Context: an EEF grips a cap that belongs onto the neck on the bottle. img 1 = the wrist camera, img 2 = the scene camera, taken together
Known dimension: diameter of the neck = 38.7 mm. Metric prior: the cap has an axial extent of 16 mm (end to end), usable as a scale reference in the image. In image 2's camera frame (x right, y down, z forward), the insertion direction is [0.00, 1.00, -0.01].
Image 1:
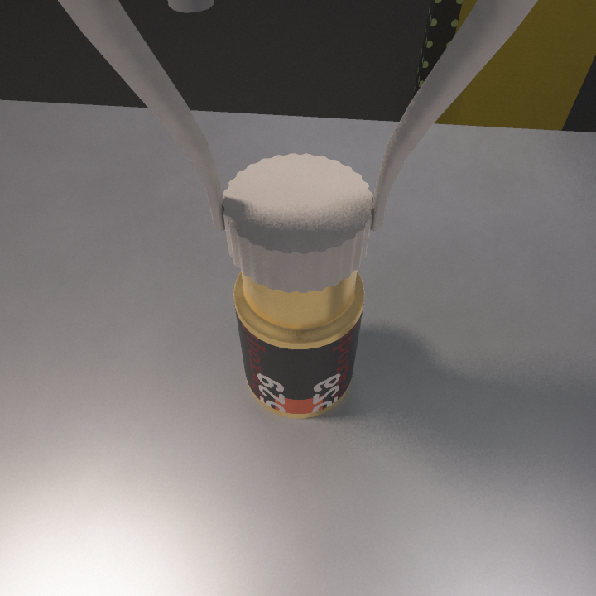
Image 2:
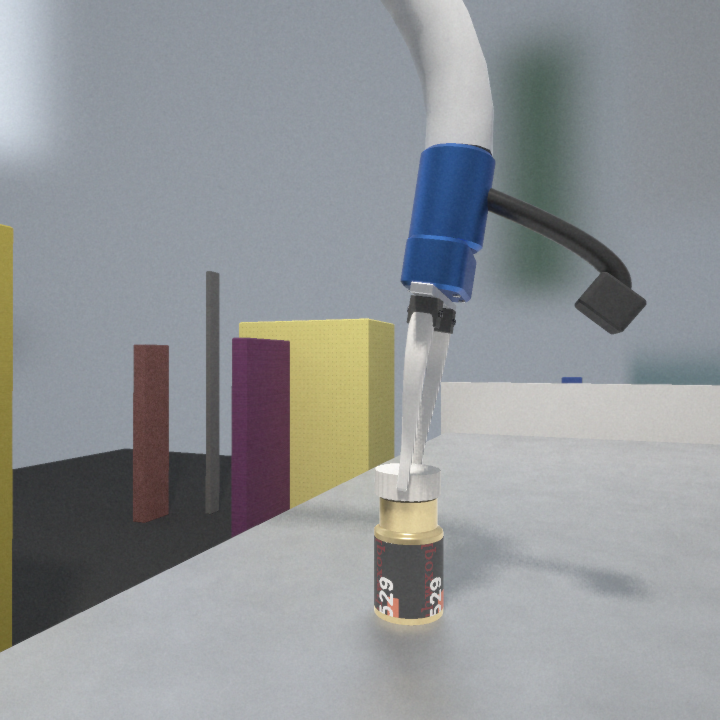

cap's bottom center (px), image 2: (407, 493)
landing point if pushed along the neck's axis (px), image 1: (298, 241)
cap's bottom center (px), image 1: (298, 239)
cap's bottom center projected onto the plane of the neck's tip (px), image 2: (407, 495)
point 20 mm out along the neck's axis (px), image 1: (299, 193)
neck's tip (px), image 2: (408, 495)
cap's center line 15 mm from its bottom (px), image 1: (297, 202)
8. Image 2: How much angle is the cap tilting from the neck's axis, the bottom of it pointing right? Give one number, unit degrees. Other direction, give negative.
-1
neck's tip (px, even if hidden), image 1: (299, 242)
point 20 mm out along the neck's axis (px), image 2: (408, 465)
